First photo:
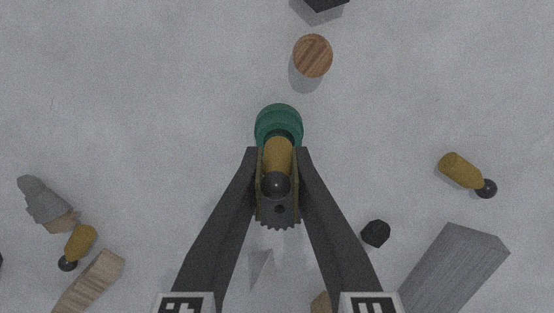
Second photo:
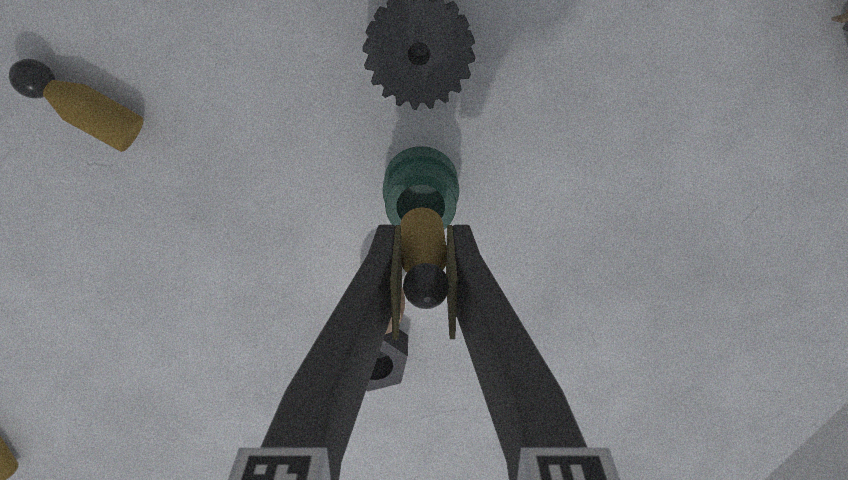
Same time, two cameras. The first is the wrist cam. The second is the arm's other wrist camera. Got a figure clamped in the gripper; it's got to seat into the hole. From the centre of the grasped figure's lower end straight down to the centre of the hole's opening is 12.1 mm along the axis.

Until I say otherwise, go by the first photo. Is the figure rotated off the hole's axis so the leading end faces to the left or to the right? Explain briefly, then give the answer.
Leading end at [278, 148]
30 mm back along its center line: [276, 174]
If it were straight, that would be at [278, 175]
The difference has a component of 2.2 px to the left
At about 1.89 px/mm, that's 2.2 / 1.89 = 1.2 mm
Its tail end leans asin(1.2 / 30) = 2° that way, so its leading end points to the right
Answer: Right
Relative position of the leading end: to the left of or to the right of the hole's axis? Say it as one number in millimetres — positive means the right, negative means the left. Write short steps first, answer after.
Leading end at [278, 148], hole at [279, 142]
Gap along the axis ≈ 12.1 mm
Pushed straight in, it lands at [278, 139]
Its miss has a component of 0.6 px to the left
Scale that way ≈ 1.58 px/mm
Offset = 0.6 / 1.58 = 0.4 mm
Answer: -0.4
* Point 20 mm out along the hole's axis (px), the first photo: [279, 158]
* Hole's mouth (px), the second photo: [420, 207]
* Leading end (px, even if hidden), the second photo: [421, 226]
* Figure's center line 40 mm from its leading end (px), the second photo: [425, 284]
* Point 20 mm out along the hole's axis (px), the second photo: [420, 230]
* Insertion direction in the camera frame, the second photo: [0.00, -0.49, 0.87]
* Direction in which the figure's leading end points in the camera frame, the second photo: [-0.04, -0.50, 0.86]
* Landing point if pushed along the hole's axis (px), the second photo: [421, 212]
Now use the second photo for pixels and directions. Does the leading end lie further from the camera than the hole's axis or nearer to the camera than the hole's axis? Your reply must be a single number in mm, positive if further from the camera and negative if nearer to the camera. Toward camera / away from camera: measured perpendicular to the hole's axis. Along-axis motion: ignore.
2.5
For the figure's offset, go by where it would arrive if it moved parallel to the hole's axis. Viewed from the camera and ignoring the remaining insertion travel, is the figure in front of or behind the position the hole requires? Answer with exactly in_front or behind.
behind
